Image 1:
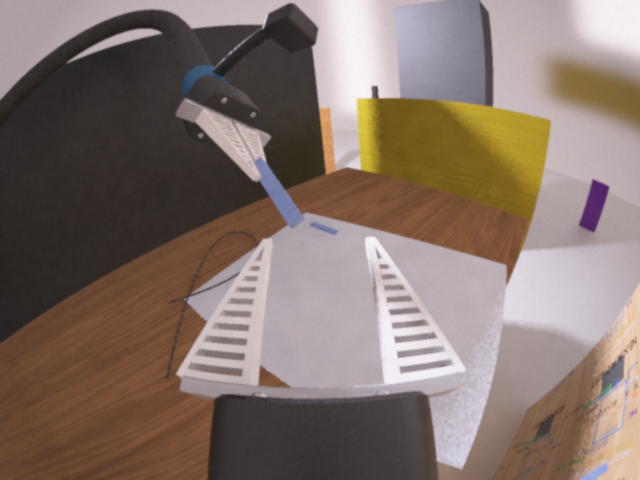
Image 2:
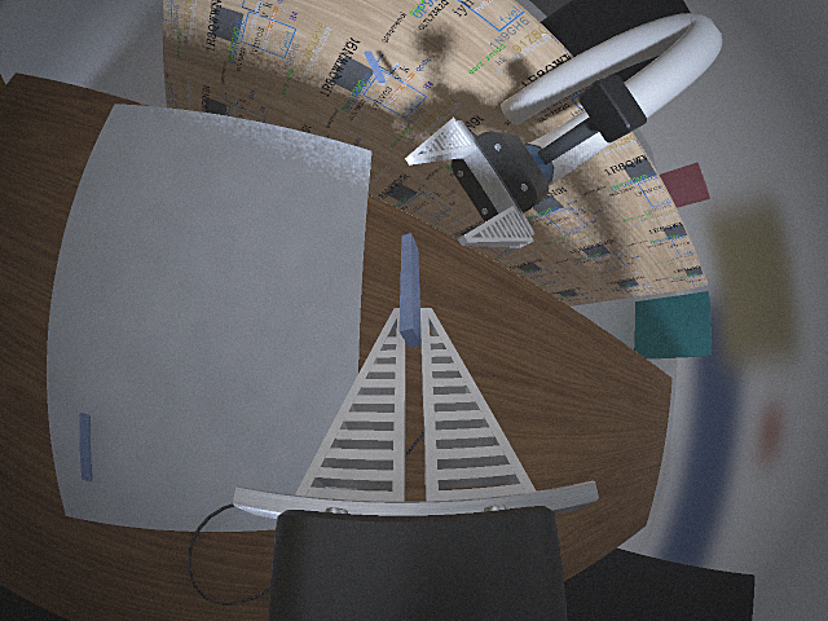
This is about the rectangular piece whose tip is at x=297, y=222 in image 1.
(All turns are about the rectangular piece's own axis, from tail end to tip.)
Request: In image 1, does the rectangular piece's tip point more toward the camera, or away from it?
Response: toward

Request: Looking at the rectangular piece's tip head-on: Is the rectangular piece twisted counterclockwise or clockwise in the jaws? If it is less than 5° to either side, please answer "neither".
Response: clockwise

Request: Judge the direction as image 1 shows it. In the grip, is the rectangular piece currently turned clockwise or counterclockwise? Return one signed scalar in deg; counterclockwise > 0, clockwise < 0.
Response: -19

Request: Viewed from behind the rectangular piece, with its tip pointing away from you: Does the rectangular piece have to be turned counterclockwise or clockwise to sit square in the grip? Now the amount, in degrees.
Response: 19° clockwise

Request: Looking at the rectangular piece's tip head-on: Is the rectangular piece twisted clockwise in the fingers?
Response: yes
